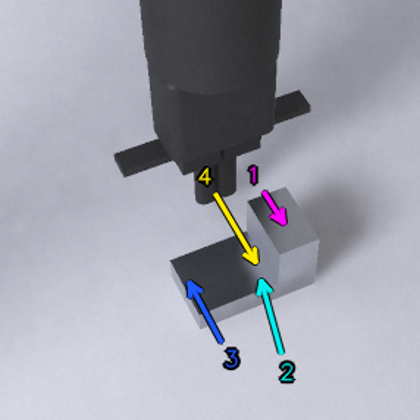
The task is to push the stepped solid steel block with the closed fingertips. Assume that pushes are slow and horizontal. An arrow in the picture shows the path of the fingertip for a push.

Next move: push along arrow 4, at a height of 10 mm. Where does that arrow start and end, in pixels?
From (215, 194) to (255, 262)

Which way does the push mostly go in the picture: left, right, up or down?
down

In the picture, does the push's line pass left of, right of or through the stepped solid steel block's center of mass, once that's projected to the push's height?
Through it

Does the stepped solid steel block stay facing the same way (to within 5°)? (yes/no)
yes
